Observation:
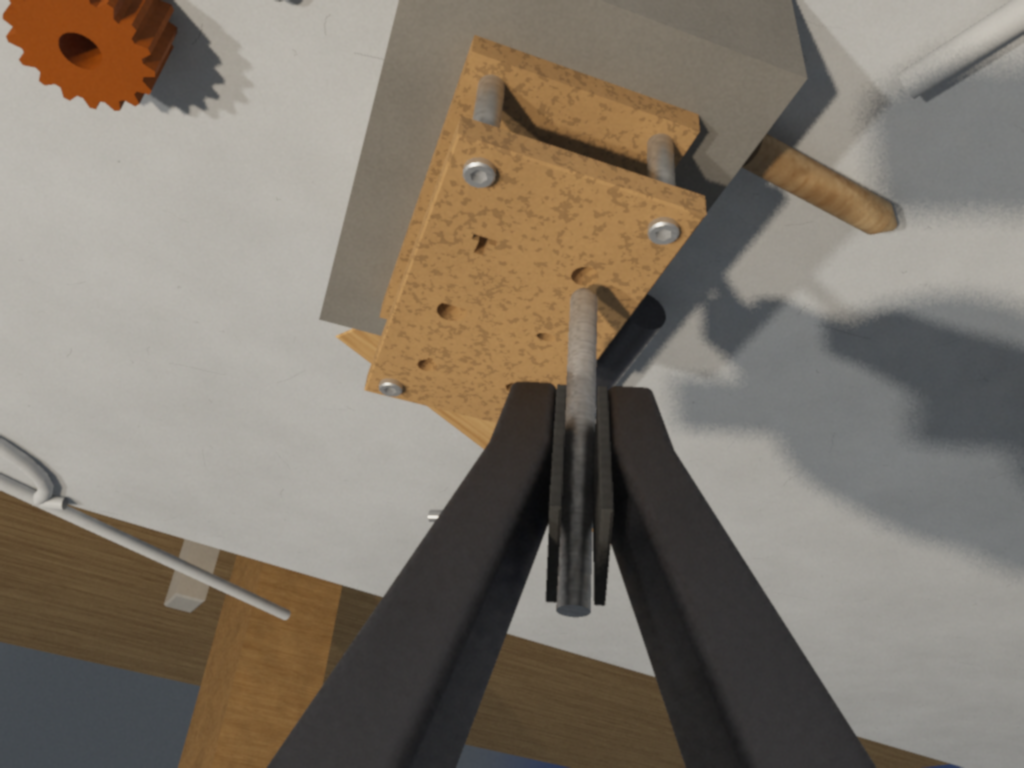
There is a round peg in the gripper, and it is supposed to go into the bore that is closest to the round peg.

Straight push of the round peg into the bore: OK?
Yes. It's lined up and straight, so guide it straight in.
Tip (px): (584, 291)
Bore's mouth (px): (585, 276)
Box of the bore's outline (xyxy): [571, 266, 599, 285]
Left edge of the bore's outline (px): (571, 276)
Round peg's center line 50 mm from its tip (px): (576, 535)
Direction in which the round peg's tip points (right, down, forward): [0.07, -0.82, 0.57]
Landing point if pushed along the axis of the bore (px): (584, 276)
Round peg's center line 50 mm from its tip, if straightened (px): (576, 535)
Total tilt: 0 degrees
